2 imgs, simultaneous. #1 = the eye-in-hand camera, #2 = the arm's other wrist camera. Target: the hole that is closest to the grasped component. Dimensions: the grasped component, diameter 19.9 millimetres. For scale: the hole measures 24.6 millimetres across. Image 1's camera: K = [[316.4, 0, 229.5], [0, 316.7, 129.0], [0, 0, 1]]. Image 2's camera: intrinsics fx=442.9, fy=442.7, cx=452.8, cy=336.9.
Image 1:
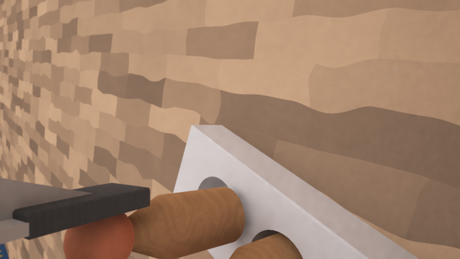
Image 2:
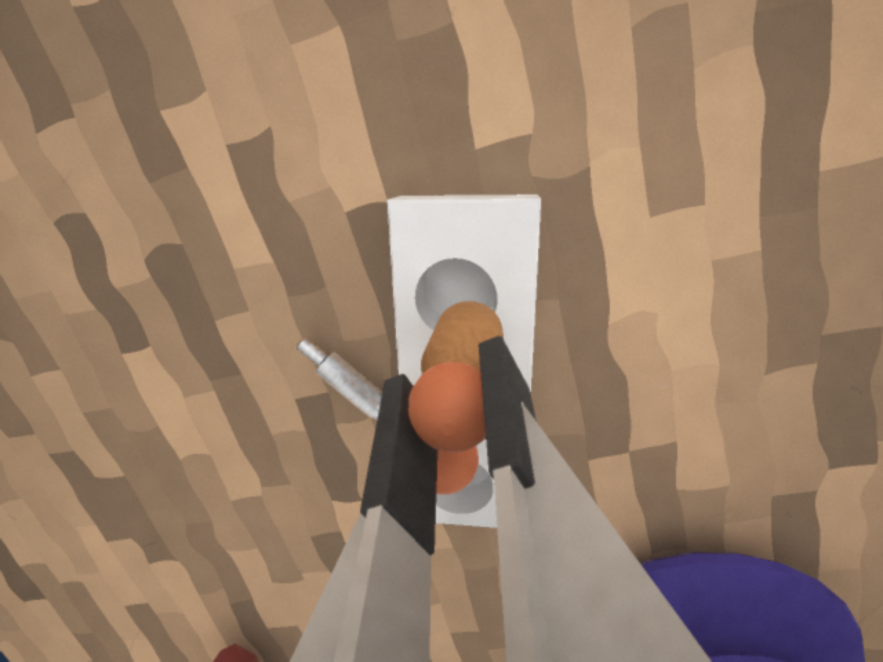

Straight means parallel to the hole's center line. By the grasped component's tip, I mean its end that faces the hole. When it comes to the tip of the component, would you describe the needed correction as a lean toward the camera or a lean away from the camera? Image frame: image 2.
Toward
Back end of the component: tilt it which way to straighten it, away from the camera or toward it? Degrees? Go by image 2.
Away from the camera, 2°
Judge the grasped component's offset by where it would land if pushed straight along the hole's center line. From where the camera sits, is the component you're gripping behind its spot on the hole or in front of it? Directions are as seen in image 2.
Behind
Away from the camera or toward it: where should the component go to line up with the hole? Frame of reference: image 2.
Toward it
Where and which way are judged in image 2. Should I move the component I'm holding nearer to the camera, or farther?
I should move it nearer.
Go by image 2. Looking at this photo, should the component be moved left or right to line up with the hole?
It should be moved left.
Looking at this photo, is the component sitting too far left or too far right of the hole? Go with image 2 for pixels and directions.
It's sitting too far right.
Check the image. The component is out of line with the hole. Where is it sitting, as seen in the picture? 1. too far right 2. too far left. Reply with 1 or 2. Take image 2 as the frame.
1
